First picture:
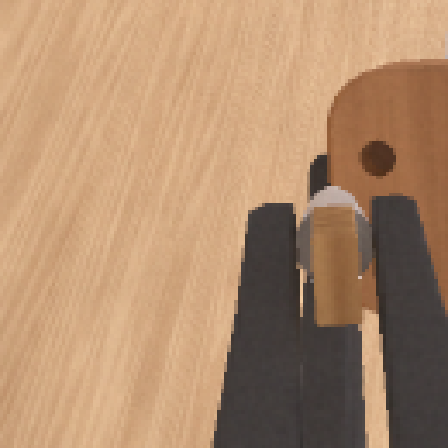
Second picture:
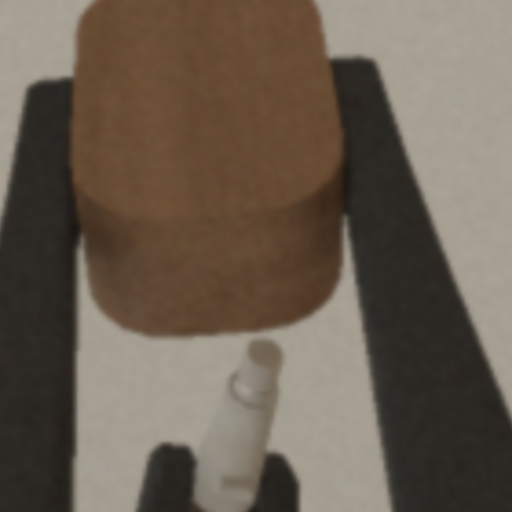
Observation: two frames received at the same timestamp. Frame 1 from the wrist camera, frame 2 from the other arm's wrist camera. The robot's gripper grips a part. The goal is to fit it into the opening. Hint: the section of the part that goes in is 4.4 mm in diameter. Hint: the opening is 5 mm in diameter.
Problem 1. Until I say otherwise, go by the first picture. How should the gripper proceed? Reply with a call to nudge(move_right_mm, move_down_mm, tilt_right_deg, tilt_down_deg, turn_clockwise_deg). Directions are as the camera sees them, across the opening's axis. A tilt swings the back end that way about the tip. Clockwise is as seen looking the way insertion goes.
nudge(-0.4, -1.8, -15, -1, 0)
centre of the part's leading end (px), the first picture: [332, 204]
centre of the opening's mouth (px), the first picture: [377, 158]
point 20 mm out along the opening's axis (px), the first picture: [342, 180]
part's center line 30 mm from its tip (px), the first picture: [335, 260]
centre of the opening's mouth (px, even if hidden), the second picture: [258, 166]
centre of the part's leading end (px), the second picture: [265, 352]
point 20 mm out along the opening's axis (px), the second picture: [264, 300]
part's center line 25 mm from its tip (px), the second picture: [218, 497]
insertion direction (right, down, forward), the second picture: [-0.04, -0.84, -0.55]
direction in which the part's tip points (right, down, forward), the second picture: [0.22, -0.84, -0.50]
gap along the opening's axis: 2.64 cm
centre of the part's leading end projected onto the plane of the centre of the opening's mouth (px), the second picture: [257, 179]
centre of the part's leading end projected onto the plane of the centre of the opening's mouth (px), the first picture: [380, 172]
